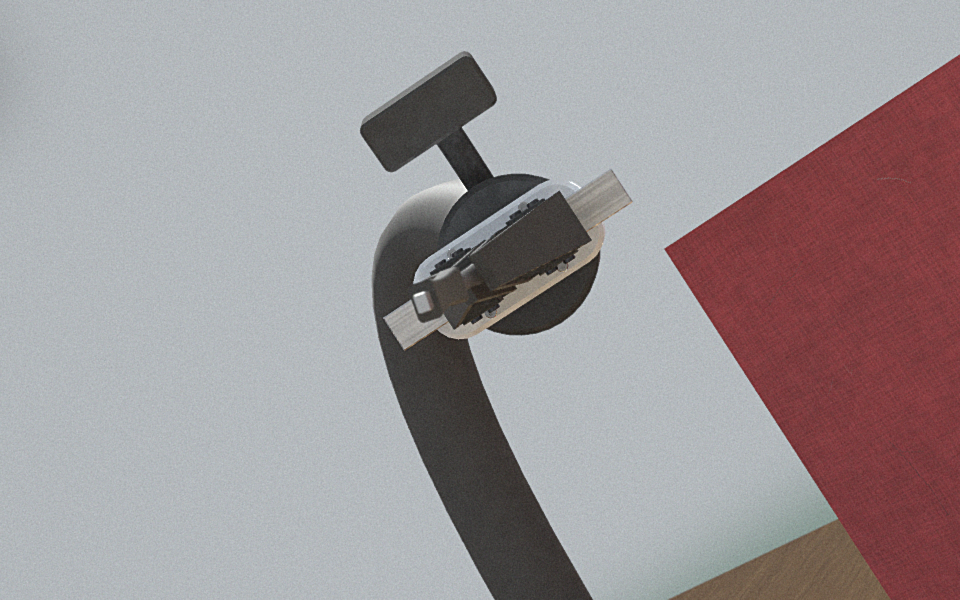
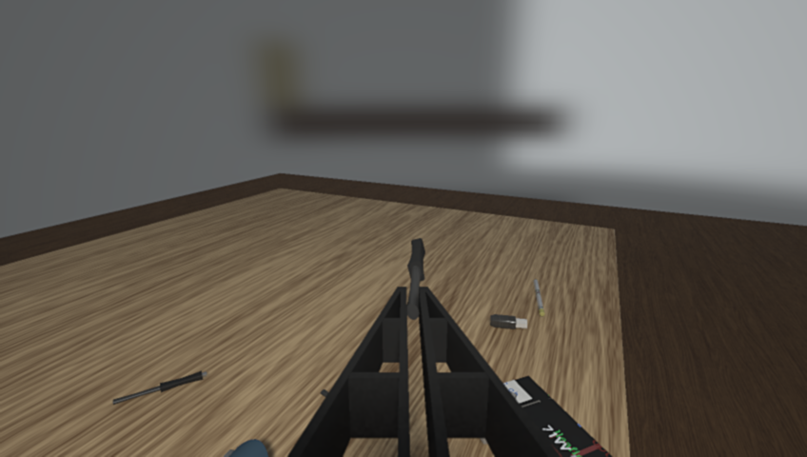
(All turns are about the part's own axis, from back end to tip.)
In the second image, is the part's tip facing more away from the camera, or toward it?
Away
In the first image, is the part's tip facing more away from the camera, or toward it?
Toward
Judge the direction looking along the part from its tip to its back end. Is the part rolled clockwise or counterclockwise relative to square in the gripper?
Clockwise
